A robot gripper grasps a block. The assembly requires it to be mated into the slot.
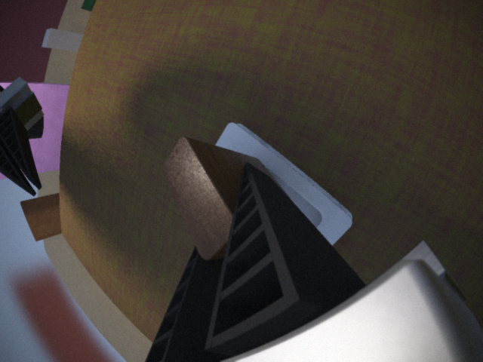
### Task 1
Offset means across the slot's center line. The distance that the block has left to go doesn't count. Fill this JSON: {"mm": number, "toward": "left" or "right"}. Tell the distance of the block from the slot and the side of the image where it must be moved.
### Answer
{"mm": 3, "toward": "right"}
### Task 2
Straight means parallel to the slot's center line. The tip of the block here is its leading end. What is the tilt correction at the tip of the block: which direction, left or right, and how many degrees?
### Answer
Left, 15°
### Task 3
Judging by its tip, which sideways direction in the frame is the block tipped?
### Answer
Right
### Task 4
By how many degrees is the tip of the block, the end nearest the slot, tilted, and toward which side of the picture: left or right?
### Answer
15° to the right
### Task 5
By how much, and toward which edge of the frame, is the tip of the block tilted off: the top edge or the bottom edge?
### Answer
14° toward the bottom edge
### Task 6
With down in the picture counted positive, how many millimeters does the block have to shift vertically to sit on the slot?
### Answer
5 mm
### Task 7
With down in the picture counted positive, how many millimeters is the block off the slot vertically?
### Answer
-5 mm
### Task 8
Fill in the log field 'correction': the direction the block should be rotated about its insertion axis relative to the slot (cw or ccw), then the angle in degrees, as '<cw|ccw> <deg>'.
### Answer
ccw 4
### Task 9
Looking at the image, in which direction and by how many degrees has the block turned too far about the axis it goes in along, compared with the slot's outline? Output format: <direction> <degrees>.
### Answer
clockwise 4
